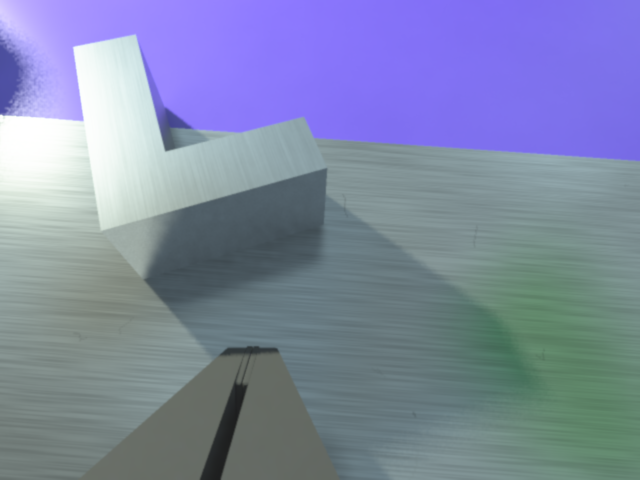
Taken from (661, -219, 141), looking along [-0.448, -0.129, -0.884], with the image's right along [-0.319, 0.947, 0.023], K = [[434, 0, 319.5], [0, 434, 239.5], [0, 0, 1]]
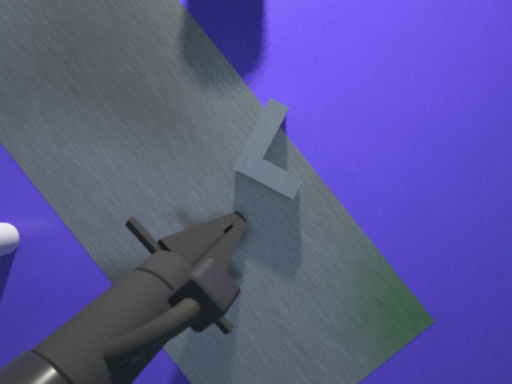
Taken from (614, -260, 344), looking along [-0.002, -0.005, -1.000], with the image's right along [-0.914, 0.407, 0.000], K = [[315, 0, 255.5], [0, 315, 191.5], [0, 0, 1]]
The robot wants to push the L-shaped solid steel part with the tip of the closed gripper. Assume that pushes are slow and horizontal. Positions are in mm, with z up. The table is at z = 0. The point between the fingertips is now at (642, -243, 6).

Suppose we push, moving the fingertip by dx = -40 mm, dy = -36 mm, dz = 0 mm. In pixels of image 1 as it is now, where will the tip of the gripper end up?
(201, 228)

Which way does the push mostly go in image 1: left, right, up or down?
up

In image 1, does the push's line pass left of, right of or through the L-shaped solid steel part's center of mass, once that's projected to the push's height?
Through it

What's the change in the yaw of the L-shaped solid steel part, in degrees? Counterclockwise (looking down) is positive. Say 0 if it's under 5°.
0

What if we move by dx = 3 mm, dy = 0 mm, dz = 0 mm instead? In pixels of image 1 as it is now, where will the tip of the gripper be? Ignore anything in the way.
(249, 382)

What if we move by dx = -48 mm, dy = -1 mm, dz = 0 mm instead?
(304, 237)

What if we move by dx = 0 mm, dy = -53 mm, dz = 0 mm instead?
(99, 316)
